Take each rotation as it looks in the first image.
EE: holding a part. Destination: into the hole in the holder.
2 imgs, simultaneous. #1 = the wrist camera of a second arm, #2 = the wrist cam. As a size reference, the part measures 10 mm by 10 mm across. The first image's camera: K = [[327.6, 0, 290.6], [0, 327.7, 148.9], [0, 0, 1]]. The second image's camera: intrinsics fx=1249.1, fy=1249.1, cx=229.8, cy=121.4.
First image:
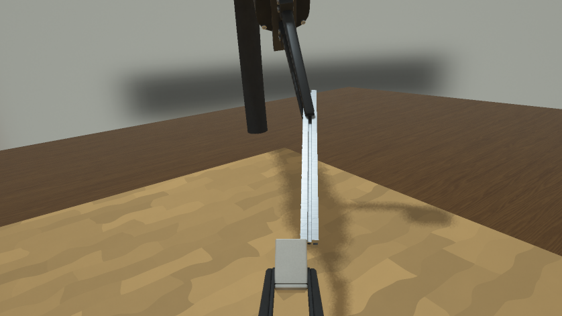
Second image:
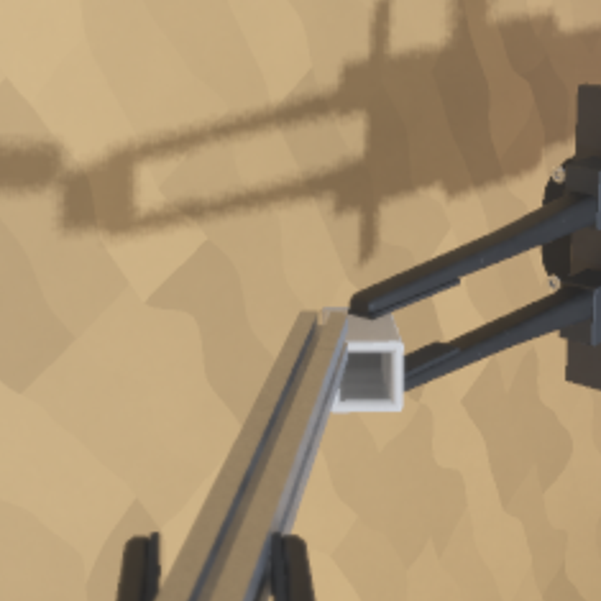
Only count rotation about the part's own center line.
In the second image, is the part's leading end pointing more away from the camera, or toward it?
away
